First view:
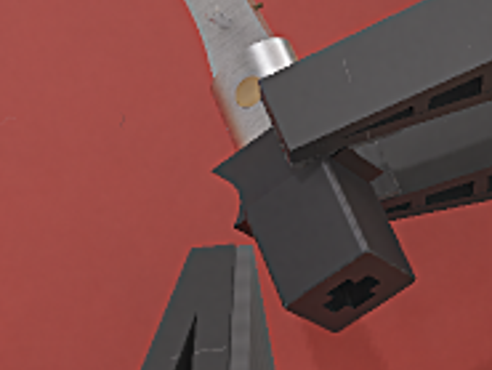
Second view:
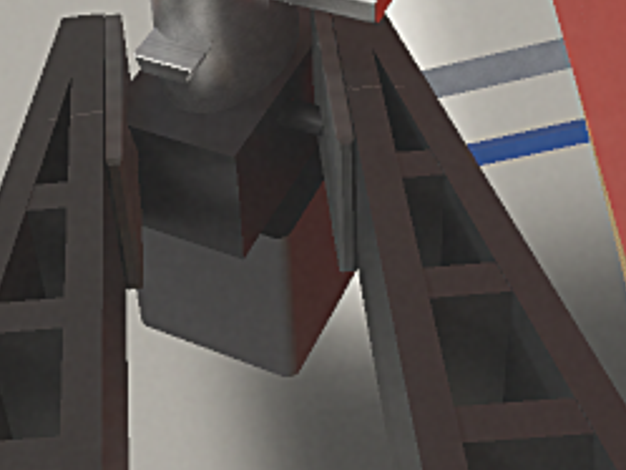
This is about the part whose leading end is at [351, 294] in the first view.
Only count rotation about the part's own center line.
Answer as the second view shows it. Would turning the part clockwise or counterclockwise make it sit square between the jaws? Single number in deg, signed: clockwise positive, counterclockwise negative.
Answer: -30.2
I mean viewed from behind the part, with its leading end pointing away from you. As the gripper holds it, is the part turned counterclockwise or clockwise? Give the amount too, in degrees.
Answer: 30.2° clockwise
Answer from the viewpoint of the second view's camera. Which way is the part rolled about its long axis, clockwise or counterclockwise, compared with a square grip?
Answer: Clockwise
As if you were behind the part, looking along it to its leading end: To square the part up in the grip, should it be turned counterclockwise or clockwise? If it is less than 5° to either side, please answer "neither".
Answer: Counterclockwise
